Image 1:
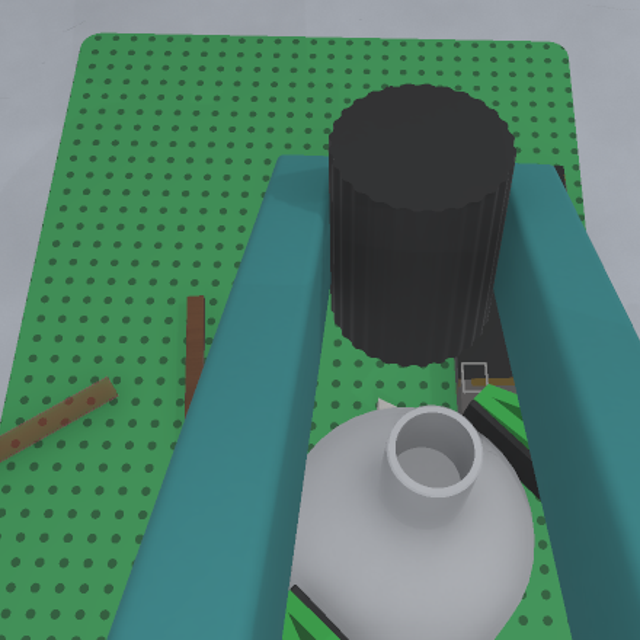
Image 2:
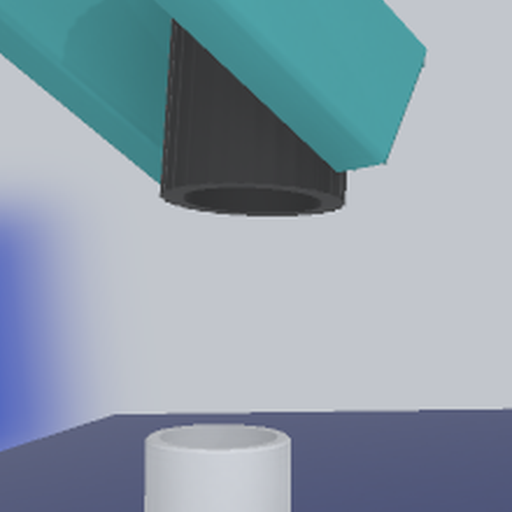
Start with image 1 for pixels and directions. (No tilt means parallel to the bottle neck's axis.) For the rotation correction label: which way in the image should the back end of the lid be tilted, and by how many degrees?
Right, 5°
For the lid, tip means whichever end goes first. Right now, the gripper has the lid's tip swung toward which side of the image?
Right
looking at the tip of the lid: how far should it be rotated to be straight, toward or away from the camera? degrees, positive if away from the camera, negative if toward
+5°
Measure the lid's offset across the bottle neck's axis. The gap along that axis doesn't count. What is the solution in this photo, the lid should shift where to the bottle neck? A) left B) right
B
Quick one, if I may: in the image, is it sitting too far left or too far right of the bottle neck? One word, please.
left
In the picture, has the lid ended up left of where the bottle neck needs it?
Yes
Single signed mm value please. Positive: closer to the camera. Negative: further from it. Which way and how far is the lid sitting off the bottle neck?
-8
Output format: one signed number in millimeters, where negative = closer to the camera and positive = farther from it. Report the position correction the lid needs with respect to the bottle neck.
-8
